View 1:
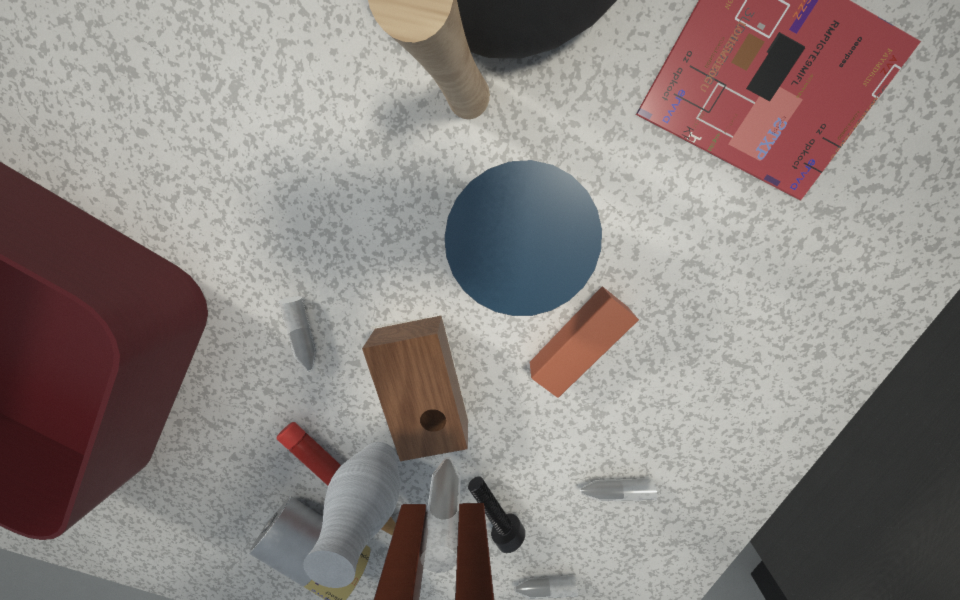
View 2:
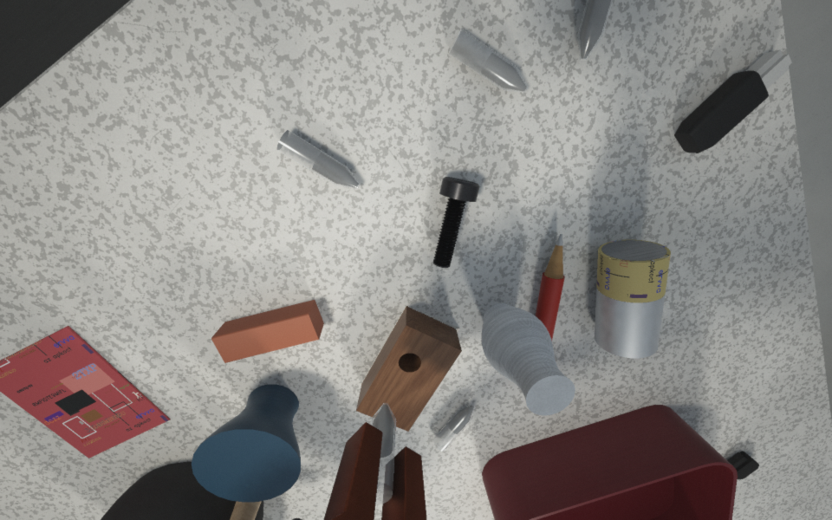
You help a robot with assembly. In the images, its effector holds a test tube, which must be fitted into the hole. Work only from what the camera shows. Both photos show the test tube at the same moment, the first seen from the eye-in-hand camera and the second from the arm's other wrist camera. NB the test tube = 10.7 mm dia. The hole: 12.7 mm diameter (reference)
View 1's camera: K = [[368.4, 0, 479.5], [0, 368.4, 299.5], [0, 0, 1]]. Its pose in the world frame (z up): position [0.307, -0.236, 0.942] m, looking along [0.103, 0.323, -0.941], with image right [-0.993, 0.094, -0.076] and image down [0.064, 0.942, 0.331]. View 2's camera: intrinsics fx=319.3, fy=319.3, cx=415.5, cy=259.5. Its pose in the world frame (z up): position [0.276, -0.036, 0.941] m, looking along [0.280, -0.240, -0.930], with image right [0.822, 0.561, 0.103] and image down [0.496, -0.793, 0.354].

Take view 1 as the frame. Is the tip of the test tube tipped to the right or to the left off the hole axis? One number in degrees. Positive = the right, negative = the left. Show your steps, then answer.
Tip at x=447, y=459
30 mm back along its center line: x=441, y=528
If it were straight, that would be at x=441, y=528
The difference has a component of 0.0 px to the right
At about 3.18 px/mm, that's 0.0 / 3.18 = 0.0 mm
Its rear end leans asin(0.0 / 30) = 0° that way
So: 0

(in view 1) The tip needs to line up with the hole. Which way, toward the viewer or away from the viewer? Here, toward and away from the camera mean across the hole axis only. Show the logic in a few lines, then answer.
View 1: tip at x=447, y=459, hole at x=433, y=420
View 2: tip at x=385, y=405, hole at x=409, y=362
Let g be the gap along the axis, d the offset away from view 1's camera, and s the offset to the right in view 1
s ≈ 8.5 mm
In view 1 it looks 13.6 mm out along the axis: 0.6 g + 0.8 d - 0.03 s = 13.6
In view 2 it looks 18.3 mm out along the axis: 0.59 g - 0.55 d - 0.59 s = 18.3
Solving: g = 32.8 mm, d = -7.3 mm
So: Away
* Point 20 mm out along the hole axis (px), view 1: x=428, y=449
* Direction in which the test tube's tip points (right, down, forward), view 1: [-0.02, -0.31, 0.95]
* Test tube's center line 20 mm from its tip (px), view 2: x=381, y=442
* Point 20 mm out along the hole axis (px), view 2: x=409, y=387
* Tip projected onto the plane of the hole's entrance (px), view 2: x=389, y=360
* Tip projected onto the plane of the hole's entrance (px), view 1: x=452, y=409

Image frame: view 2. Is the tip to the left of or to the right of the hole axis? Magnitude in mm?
11.1 mm left

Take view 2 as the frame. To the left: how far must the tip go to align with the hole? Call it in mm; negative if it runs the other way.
-11.1
